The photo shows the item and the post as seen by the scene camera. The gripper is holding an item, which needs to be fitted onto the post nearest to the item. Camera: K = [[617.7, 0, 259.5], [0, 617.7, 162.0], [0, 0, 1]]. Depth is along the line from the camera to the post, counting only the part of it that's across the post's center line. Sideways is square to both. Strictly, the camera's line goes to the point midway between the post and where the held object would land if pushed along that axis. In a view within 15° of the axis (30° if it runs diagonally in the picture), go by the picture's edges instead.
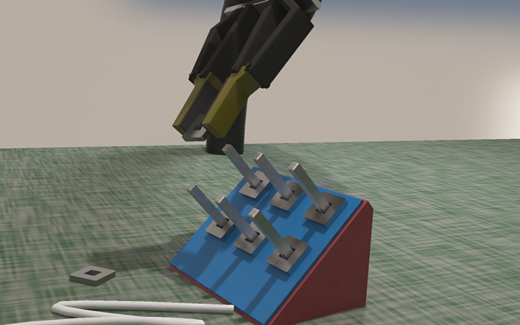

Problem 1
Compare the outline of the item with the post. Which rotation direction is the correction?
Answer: Clockwise
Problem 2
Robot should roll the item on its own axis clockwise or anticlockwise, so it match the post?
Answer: clockwise
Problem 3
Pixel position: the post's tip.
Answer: x=226, y=146
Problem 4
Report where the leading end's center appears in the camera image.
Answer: x=203, y=130
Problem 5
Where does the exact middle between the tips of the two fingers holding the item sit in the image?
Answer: x=197, y=131
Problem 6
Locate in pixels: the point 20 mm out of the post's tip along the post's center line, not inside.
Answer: x=211, y=128
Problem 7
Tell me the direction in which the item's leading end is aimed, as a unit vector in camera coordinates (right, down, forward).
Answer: [0.53, 0.68, 0.52]
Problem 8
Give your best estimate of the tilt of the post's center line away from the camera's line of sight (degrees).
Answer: 62 degrees
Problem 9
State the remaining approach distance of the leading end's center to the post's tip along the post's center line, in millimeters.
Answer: 22.3 mm
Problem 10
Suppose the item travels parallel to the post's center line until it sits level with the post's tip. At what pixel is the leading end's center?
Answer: x=220, y=150
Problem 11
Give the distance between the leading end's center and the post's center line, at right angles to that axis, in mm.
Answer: 5.2 mm
